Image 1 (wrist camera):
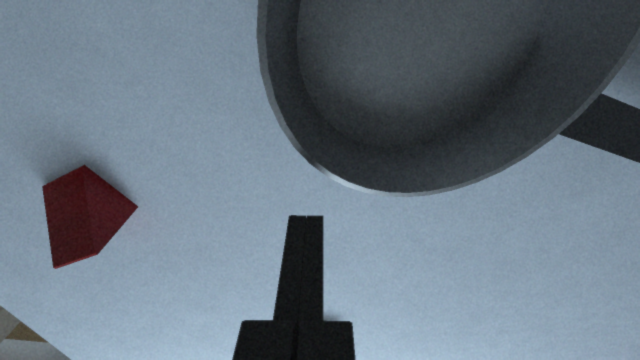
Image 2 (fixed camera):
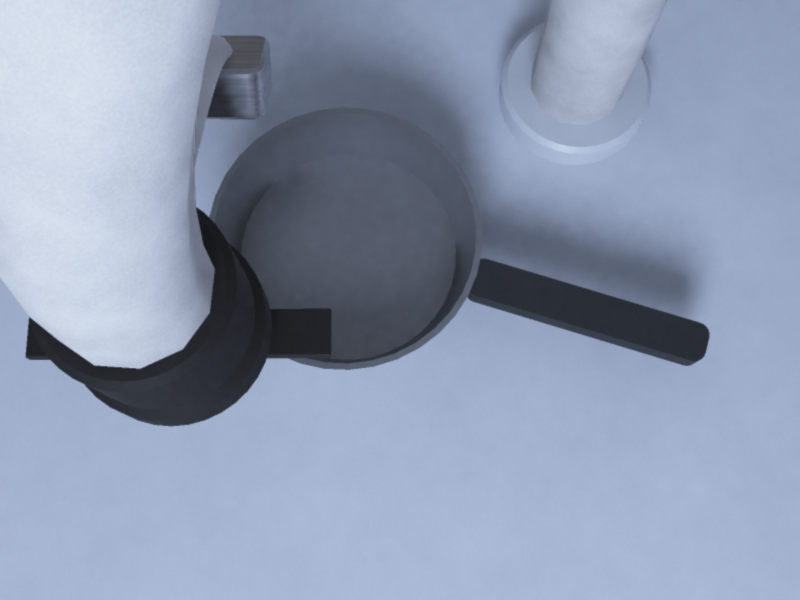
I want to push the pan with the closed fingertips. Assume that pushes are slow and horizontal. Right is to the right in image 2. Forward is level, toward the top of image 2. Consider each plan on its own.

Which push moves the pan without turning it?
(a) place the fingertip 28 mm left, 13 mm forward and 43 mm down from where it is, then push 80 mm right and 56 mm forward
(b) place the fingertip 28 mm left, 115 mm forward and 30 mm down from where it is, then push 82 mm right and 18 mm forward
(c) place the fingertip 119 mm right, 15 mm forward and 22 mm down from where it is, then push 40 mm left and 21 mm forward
(a)

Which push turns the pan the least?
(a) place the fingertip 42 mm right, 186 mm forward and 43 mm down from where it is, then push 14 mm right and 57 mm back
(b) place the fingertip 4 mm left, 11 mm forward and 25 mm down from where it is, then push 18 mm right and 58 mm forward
(a)

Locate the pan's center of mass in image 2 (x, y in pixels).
[363, 253]

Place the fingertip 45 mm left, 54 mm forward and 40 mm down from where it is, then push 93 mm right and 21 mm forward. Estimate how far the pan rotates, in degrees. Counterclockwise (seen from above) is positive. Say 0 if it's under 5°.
0

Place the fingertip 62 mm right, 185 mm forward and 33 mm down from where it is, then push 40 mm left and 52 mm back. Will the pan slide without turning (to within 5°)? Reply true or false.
false

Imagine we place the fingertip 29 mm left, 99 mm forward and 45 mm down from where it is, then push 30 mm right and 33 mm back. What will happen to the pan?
It slides, and turns counterclockwise by about 15° (seen from above).

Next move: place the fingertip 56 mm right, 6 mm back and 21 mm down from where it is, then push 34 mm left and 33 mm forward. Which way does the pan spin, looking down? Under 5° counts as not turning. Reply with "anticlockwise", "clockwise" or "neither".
clockwise

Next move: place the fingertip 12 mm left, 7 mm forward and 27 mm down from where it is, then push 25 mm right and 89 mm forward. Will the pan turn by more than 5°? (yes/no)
yes

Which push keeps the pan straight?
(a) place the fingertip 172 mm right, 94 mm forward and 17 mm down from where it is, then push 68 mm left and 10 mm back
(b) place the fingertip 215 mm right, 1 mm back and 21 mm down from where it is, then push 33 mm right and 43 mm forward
(a)

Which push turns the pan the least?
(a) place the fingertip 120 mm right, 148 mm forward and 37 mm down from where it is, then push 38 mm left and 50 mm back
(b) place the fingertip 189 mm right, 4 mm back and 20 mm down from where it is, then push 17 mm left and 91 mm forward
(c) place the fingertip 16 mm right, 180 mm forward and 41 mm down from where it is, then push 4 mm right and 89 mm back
(a)
